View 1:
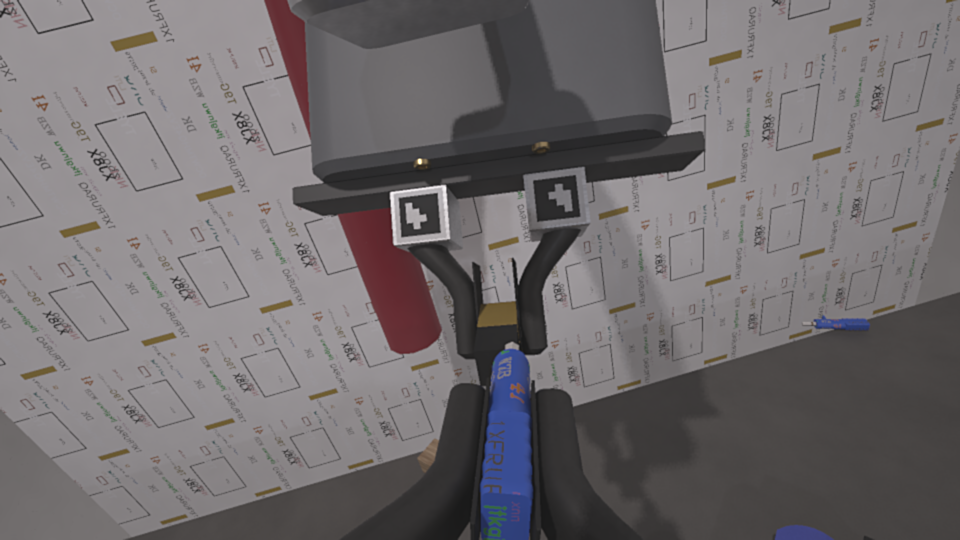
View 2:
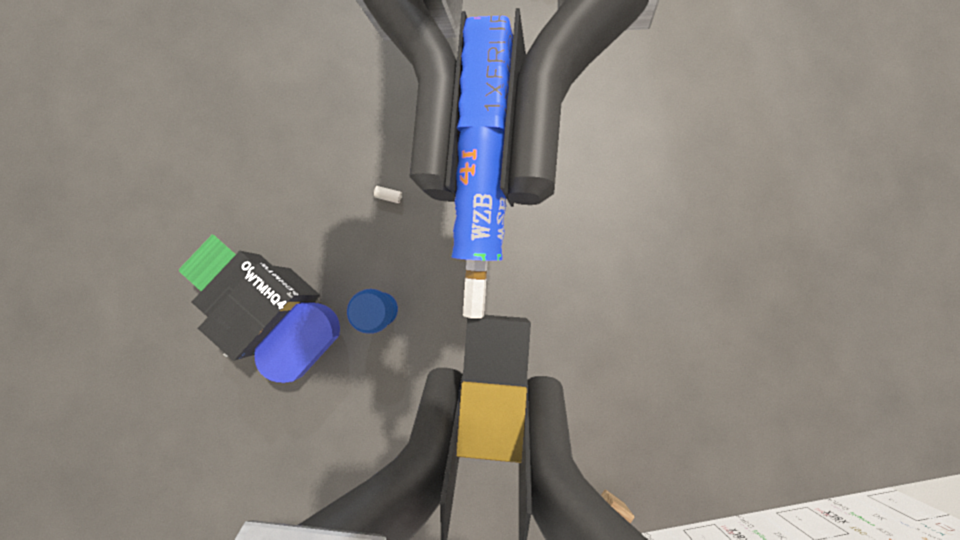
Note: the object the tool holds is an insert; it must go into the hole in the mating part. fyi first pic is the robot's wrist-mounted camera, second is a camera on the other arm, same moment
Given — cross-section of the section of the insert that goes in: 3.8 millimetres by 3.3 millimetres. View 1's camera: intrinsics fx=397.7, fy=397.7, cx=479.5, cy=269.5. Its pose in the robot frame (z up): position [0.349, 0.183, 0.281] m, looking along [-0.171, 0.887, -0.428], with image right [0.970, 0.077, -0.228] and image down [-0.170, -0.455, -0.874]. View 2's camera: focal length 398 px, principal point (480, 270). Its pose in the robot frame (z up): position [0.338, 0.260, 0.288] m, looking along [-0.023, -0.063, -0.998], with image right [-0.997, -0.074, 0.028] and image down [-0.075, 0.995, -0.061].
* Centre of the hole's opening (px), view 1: (497, 368)
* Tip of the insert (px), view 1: (512, 348)
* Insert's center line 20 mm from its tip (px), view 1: (510, 398)
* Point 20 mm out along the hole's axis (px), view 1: (494, 429)
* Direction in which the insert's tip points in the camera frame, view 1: [0.10, -0.33, 0.94]
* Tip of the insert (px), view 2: (473, 316)
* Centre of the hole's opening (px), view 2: (499, 317)
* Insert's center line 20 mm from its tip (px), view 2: (481, 199)
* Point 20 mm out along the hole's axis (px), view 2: (506, 212)
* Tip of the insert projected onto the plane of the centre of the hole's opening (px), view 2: (473, 318)
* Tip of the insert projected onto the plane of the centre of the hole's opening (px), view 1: (512, 347)
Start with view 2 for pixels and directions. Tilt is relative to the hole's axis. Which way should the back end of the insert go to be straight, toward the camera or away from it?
Away from the camera, by 7°.
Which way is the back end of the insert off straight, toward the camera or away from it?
Toward the camera, by 7°.
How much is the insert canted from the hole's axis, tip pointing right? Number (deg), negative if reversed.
0
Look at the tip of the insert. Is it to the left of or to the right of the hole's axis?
Left
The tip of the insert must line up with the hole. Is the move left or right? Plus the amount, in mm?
Right, 4.6 mm
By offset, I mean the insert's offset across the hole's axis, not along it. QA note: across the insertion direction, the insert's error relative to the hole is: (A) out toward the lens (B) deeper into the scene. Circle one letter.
A
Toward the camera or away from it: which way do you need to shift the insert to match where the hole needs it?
Away
